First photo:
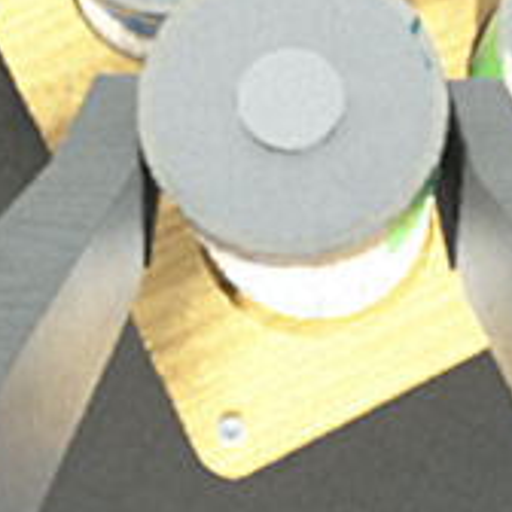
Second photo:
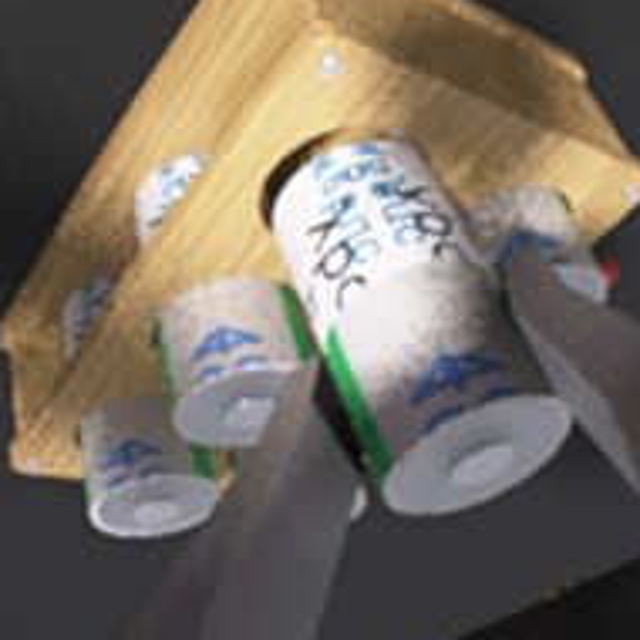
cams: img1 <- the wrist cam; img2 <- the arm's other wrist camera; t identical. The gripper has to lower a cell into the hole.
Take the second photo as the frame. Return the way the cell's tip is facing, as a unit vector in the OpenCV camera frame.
[-0.37, -0.70, 0.61]

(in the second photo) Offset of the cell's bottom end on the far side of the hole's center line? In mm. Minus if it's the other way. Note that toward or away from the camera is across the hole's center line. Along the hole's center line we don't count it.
1.5

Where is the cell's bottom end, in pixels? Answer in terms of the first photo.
[314, 204]

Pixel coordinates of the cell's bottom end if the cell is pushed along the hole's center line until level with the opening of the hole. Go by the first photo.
[313, 208]

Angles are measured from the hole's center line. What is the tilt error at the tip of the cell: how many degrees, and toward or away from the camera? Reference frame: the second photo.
2° away from the camera

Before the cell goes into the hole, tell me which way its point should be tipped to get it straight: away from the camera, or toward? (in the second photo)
Toward

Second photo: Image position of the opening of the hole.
[345, 190]

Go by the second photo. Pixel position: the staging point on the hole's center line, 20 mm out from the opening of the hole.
[374, 267]

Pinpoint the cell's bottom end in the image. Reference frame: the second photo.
[353, 204]

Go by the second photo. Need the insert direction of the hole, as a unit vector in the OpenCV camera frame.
[-0.31, -0.75, 0.58]

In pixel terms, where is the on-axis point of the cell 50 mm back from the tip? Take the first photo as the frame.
[296, 125]

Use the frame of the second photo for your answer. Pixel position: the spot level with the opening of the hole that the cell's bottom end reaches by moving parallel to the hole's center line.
[349, 194]

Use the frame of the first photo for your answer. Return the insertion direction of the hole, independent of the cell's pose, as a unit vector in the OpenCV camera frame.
[0.00, 0.25, 0.97]

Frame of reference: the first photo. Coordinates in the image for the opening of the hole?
[314, 218]

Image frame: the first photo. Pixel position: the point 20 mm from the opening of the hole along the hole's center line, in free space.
[321, 190]
